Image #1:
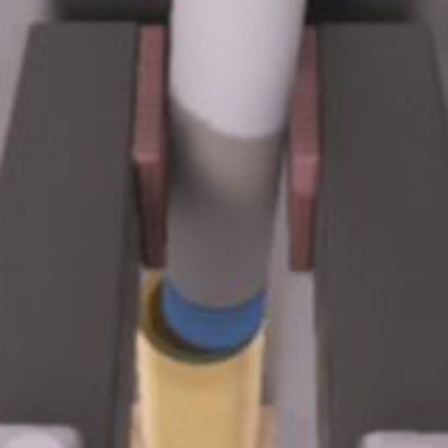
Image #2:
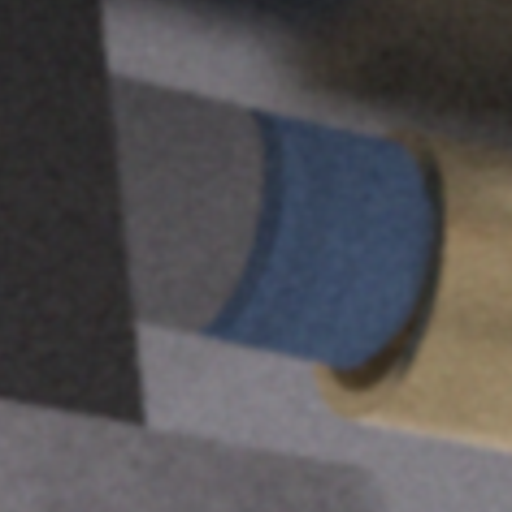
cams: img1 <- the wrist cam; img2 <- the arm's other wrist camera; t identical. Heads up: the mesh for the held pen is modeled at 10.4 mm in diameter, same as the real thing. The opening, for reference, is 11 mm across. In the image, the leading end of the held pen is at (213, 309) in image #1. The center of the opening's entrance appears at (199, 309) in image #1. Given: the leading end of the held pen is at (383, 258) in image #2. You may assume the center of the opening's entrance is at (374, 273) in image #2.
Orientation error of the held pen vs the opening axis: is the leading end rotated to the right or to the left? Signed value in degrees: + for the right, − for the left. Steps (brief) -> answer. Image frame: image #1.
Leading end at (213, 309)
30 mm back along its center line: (228, 126)
If it were straight, that would be at (215, 125)
The difference has a component of 13.0 px to the right
At about 11.36 px/mm, that's 13.0 / 11.36 = 1.1 mm
Its rear end leans asin(1.1 / 30) = 2° that way, so its leading end points to the left
Answer: -2
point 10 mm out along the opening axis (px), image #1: (199, 254)
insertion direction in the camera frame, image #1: [0.02, 0.63, 0.78]
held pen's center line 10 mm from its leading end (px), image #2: (177, 210)
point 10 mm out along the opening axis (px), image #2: (166, 230)
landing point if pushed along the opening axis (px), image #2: (389, 259)
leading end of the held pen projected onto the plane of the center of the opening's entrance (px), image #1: (213, 311)
